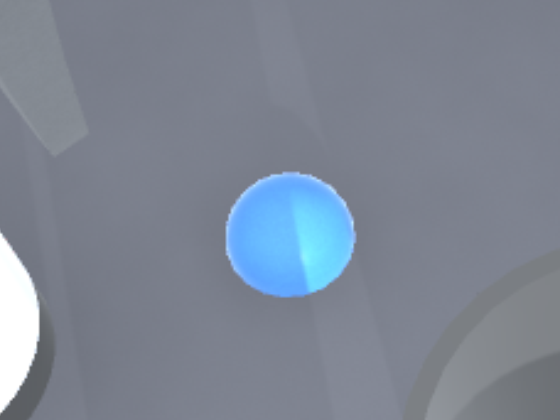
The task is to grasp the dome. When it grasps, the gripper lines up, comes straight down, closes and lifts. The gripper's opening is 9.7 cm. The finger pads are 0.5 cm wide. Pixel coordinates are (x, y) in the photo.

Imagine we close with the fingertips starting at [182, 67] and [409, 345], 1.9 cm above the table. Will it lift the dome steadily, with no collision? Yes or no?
No
